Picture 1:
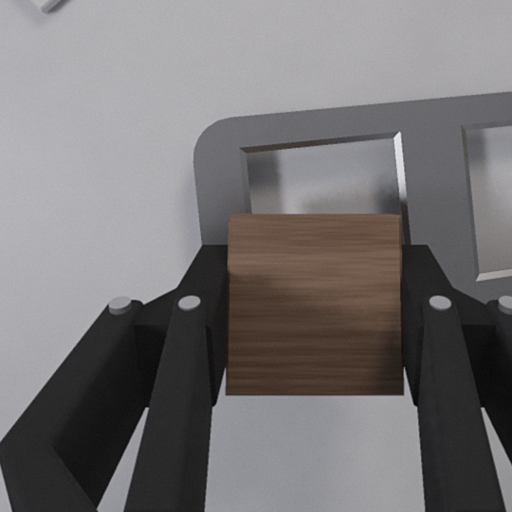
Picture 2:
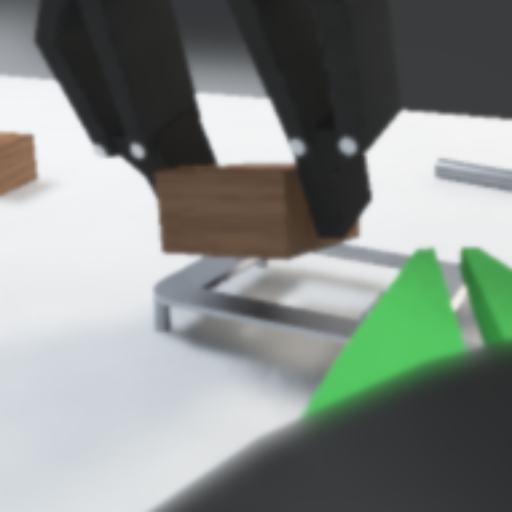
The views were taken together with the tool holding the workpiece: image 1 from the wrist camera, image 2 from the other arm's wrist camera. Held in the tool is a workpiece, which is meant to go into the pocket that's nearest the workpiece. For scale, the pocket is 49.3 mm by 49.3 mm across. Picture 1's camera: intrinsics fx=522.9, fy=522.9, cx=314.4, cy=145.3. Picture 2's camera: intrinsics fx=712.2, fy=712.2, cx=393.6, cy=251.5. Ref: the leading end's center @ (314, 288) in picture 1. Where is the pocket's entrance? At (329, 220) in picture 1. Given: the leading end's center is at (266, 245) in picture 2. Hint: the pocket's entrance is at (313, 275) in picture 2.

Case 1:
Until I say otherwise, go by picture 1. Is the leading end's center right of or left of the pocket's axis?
Left
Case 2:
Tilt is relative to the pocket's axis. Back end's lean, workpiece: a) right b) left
b
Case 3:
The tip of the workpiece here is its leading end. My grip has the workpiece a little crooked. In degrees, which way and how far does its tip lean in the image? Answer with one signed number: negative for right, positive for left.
-9°
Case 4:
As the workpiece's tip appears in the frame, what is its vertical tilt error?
Tip tilted down
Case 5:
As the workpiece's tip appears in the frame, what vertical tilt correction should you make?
Tip tilted up
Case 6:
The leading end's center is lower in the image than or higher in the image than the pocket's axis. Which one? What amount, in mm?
17.9 mm lower
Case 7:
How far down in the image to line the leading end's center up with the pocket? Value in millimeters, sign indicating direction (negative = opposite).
-17.9
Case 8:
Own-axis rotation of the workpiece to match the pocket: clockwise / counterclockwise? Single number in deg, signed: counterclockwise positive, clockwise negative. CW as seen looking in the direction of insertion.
6
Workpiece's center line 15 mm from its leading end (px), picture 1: (314, 297)
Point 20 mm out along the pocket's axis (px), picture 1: (342, 230)
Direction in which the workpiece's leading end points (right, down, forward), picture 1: [0.00, 0.11, 0.99]
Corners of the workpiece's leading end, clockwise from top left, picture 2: (164, 254), (249, 234), (358, 238), (287, 260)
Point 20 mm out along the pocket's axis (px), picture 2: (315, 218)
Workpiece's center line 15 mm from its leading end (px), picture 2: (263, 197)
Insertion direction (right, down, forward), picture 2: [-0.07, 0.94, 0.32]
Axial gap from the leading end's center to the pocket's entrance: 14.1 mm
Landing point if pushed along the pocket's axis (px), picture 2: (265, 287)
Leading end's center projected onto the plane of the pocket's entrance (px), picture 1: (308, 276)
